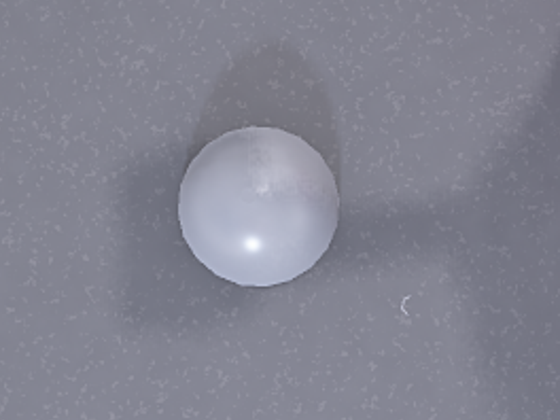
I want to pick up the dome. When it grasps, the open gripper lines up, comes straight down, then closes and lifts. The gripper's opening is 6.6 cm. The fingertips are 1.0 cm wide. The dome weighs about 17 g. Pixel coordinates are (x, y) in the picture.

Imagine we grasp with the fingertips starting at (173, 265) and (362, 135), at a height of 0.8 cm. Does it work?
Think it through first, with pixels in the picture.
Way in: clear.
The fingers overlap it by 1.6 cm from their tips.
Width at the pads: 4.4 cm
Once gripped, the pads press on it about 20° from head-on.
Weight: about 17 g
Center of mass: (255, 202), 0.1 cm horizontally from the middle of where it's gripped
The pads can hold that.
Answer: Yes
